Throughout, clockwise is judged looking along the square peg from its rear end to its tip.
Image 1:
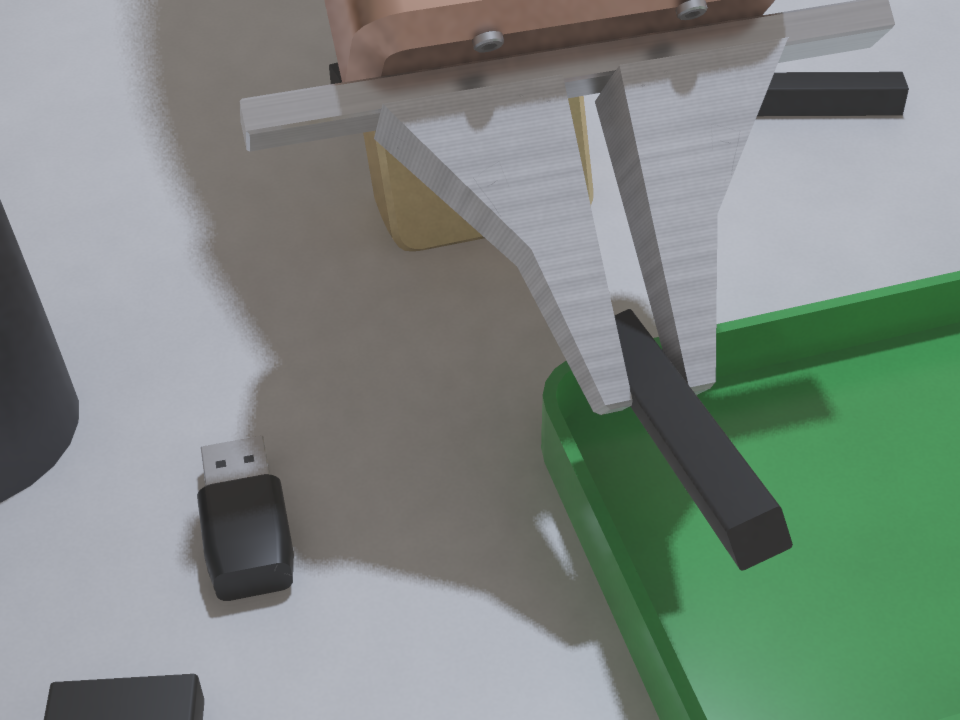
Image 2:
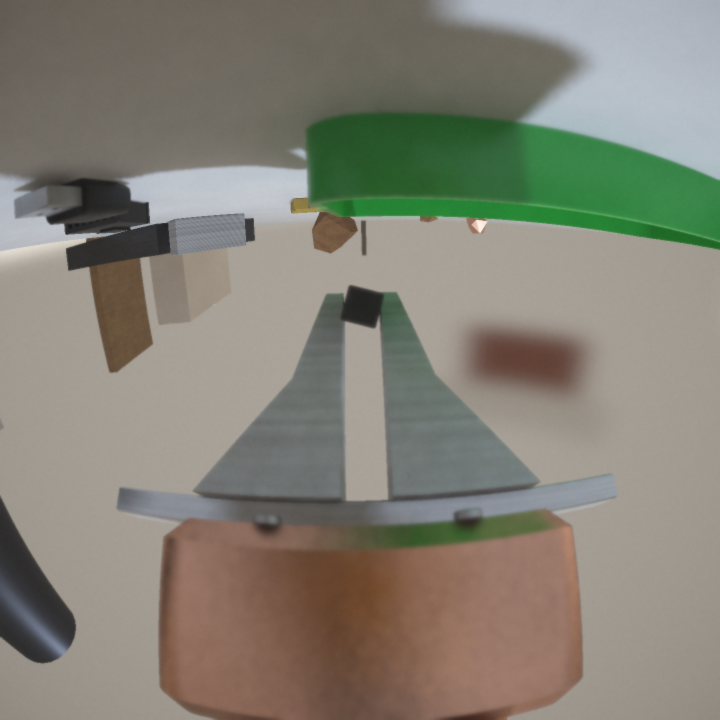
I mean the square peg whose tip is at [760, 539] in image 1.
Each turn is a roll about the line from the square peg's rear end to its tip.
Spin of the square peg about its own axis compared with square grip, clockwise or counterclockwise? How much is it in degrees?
16 degrees clockwise
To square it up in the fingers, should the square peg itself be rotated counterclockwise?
Yes
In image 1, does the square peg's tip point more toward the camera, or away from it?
Toward
